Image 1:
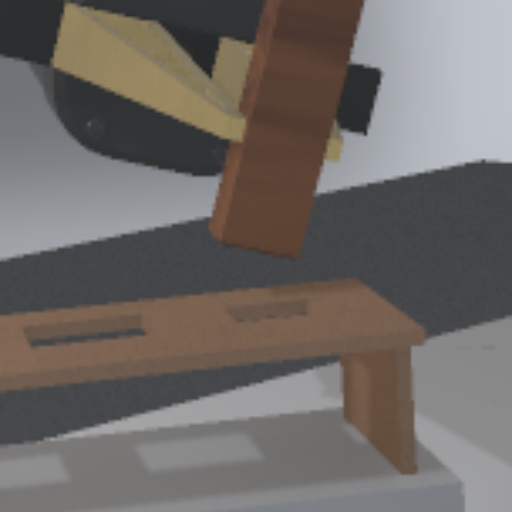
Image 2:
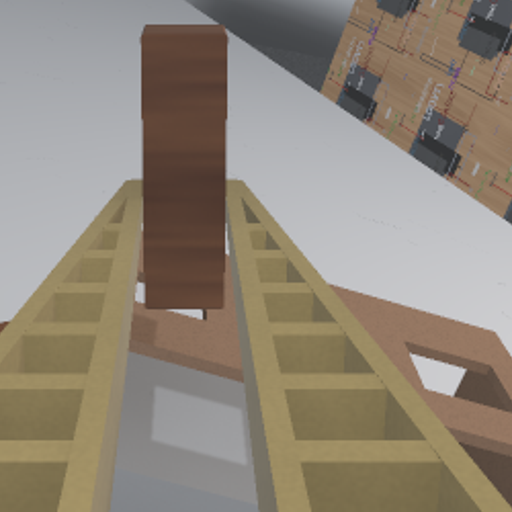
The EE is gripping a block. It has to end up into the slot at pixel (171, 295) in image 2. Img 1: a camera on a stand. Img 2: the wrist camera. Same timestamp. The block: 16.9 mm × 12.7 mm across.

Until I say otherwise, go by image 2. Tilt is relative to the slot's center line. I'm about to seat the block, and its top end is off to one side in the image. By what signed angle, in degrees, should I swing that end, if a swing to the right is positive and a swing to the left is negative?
18°

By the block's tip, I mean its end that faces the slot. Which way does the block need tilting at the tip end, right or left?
Left

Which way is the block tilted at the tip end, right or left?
Right

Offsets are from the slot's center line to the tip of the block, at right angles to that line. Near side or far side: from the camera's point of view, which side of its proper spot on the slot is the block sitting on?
Near side

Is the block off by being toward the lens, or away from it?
Toward the lens, 15.7 mm.

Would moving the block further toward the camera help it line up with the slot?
No
